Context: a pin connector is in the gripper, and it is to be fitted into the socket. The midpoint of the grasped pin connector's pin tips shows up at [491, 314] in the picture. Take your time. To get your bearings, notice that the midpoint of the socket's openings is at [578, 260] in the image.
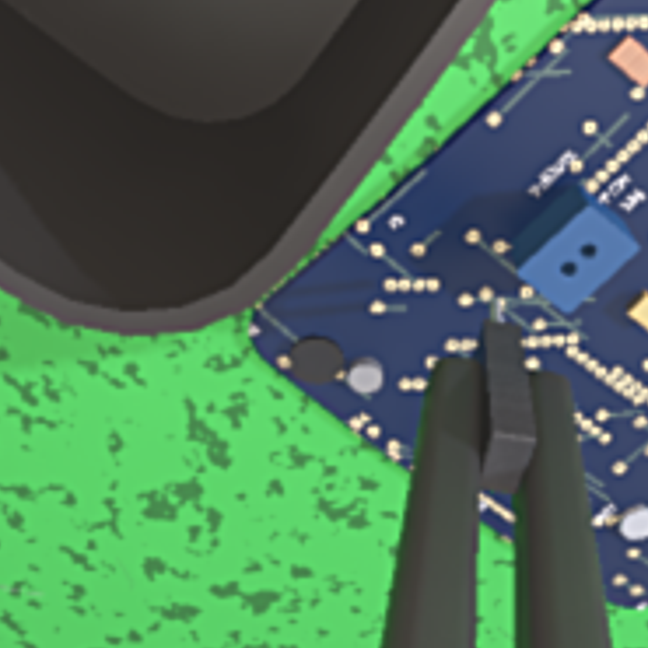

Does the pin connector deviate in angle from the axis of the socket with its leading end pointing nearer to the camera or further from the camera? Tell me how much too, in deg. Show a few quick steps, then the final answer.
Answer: If it were straight, the pin connector would be seen about 26° from end-on
It's seen about 29° from end-on
Its rear end leans 29 - 26 = 3° further from the camera, so its leading end points nearer to the camera
Answer: 3 degrees nearer
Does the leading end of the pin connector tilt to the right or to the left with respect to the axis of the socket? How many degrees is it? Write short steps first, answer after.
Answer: Leading end at [491, 314]
30 mm back along its center line: [502, 443]
If it were straight, that would be at [521, 428]
The difference has a component of 23.2 px to the left
At about 9.73 px/mm, that's 23.2 / 9.73 = 2.4 mm
Its rear end leans asin(2.4 / 30) = 5° that way, so its leading end points to the right
Answer: 5 degrees right
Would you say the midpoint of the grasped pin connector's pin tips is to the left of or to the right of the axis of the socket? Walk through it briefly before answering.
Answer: Leading end at [491, 314], socket at [578, 260]
Gap along the axis ≈ 1.2 mm
Pushed straight in, it lands at [490, 311]
Its miss has a component of 100.0 px to the left
Scale that way ≈ 7.99 px/mm
Offset = 100.0 / 7.99 = 12.5 mm
Answer: Left
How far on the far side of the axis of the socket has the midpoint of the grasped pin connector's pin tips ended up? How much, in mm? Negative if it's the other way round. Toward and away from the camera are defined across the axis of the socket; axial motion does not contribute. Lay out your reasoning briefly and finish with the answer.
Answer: Leading end at [491, 314], socket at [578, 260]
Gap along the axis ≈ 1.2 mm
Pushed straight in, it lands at [490, 311]
Its miss has a component of 21.1 px further from the camera
Scale that way ≈ 6.71 px/mm
Offset = 21.1 / 6.71 = 3.1 mm
Answer: 3.1
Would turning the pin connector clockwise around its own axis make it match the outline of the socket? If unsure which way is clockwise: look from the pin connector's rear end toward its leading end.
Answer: Yes
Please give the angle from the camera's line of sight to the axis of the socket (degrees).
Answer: 25
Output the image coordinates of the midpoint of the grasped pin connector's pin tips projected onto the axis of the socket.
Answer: [580, 264]
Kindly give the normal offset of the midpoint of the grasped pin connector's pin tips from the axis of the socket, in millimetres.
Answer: 12.9
